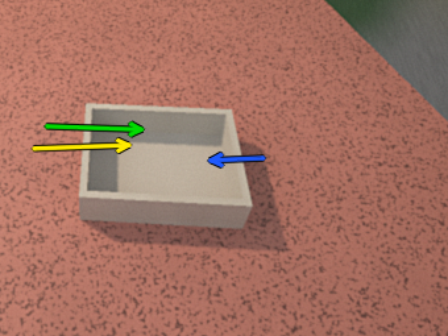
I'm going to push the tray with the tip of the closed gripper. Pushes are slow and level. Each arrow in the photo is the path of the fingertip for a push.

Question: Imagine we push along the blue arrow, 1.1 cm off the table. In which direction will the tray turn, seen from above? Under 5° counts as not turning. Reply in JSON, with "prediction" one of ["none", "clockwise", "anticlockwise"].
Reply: {"prediction": "none"}
